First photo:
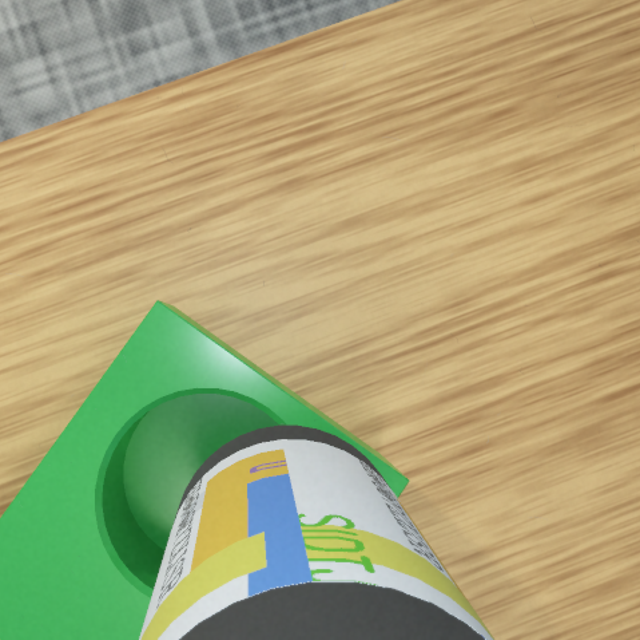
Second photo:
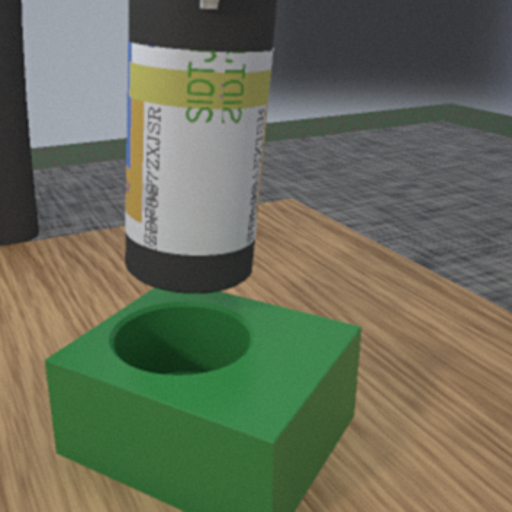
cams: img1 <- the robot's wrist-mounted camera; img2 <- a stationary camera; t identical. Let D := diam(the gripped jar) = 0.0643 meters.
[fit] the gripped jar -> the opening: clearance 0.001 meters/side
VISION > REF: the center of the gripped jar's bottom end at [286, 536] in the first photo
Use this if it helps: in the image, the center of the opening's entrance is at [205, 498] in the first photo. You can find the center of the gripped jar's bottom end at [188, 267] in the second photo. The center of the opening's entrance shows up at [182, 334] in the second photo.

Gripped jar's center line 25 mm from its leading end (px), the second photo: [191, 220]
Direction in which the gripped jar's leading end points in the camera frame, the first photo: [-0.02, 0.00, 1.00]
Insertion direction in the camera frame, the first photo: [-0.02, 0.07, 1.00]
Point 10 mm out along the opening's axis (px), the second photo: [181, 316]
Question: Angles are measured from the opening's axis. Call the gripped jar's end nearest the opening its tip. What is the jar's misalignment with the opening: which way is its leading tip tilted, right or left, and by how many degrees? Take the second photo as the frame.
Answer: Left, 4 degrees
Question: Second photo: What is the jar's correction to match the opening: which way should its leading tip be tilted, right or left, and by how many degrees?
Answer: Right, 4 degrees
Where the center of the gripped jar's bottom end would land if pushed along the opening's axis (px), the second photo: [190, 310]
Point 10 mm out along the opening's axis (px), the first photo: [203, 506]
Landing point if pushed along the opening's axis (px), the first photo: [282, 514]
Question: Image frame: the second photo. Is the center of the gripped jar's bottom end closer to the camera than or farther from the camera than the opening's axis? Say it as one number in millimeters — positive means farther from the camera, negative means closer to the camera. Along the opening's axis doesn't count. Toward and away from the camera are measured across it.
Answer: 24.9
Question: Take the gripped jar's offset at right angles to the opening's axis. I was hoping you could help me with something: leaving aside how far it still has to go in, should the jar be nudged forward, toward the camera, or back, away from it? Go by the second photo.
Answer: forward
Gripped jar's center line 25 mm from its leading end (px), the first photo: [292, 571]
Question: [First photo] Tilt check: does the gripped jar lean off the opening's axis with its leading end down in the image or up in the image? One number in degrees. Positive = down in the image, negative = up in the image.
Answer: -4
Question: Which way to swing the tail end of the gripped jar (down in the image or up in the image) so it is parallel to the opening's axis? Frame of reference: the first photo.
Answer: Up
